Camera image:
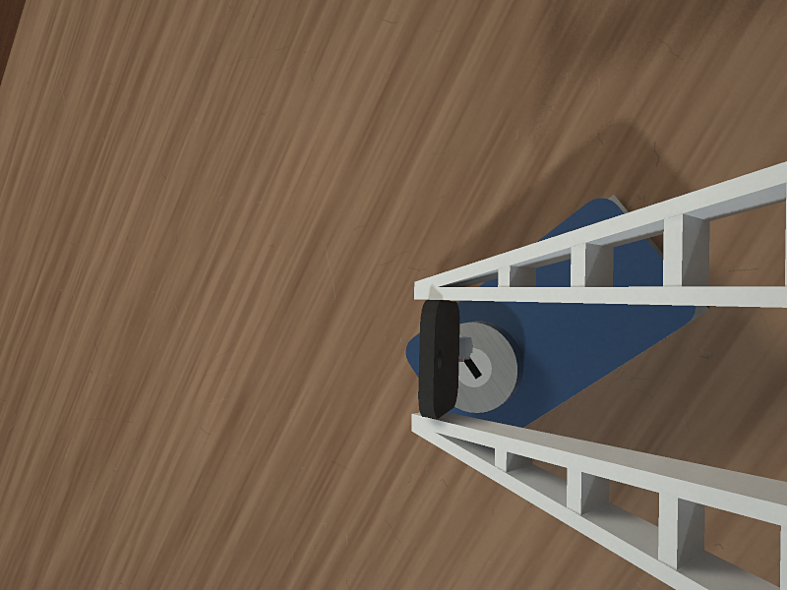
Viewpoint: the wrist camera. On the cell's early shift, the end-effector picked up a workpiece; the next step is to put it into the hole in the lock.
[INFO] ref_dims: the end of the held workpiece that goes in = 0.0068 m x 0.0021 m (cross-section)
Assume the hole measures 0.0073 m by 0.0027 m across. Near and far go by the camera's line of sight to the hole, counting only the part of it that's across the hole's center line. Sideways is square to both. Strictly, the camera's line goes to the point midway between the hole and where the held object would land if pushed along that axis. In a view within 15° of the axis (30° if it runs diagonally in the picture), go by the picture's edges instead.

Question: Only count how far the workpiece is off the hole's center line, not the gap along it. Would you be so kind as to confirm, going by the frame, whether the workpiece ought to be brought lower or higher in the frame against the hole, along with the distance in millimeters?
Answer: Lower, 6 mm

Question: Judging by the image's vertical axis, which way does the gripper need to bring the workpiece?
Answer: Down

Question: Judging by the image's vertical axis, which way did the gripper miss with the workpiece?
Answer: Up

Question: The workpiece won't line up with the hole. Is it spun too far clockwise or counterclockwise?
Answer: It's spun 37.2° too far clockwise.

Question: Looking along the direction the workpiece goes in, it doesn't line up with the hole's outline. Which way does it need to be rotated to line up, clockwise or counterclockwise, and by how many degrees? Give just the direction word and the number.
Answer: counterclockwise 37.2

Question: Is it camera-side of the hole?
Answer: Yes.

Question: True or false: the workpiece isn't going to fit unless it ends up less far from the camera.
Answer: False

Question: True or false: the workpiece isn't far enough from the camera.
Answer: True

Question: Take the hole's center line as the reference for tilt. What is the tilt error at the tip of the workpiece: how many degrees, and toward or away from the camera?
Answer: 8.8° away from the camera

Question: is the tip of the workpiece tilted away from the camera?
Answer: yes
